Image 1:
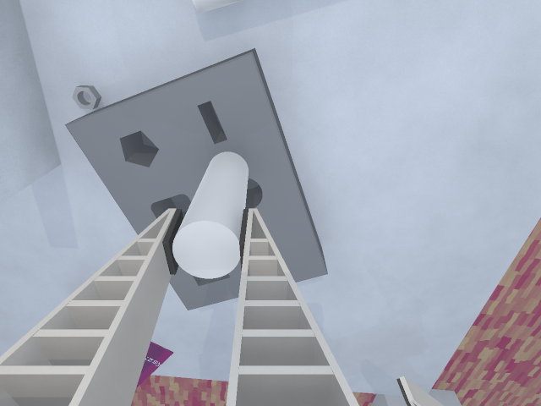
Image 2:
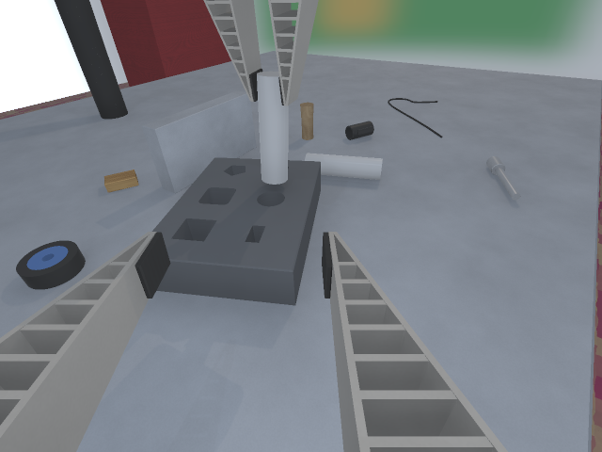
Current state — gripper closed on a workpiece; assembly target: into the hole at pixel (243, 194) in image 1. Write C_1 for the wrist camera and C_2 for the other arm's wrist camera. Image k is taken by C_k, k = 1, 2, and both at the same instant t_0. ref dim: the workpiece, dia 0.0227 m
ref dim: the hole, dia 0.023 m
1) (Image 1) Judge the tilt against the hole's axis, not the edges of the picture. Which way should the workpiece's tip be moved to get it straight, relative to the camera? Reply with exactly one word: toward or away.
toward
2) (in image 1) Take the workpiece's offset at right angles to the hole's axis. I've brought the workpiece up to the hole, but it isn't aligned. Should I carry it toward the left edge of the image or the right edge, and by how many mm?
The right edge, 11.7 mm
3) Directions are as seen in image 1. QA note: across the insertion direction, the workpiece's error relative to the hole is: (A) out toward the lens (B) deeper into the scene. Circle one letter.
A
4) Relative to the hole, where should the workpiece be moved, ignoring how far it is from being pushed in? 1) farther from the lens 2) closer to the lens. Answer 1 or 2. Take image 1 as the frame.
1
